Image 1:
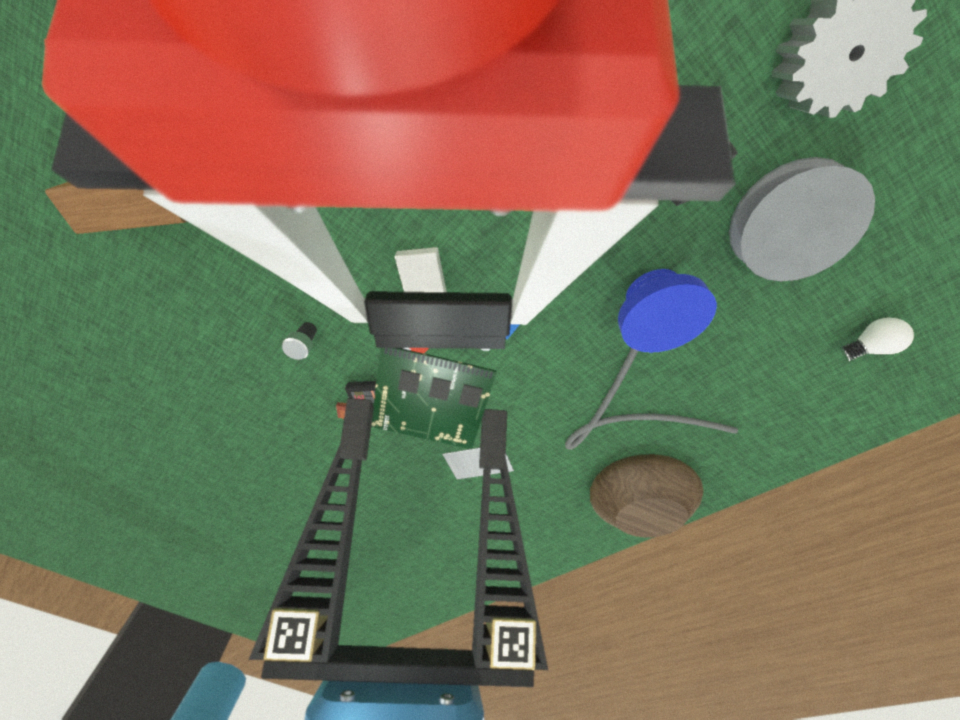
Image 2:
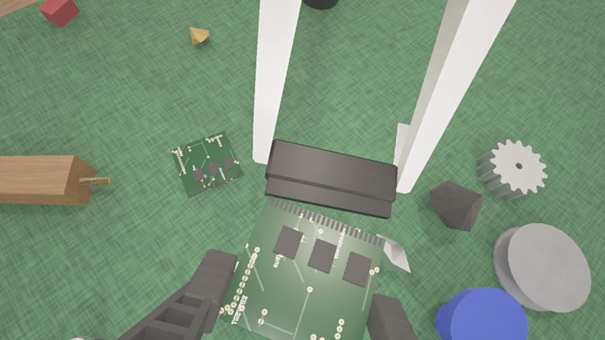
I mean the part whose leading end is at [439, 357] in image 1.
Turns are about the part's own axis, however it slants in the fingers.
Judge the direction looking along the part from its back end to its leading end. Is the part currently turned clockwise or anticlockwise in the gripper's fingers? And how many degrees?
Anticlockwise, 5°

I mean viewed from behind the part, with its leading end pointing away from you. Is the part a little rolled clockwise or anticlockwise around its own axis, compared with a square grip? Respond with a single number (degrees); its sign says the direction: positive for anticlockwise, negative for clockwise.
5

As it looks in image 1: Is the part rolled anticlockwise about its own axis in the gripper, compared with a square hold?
No

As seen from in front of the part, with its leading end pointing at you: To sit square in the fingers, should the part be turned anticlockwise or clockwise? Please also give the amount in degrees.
Anticlockwise, 5°
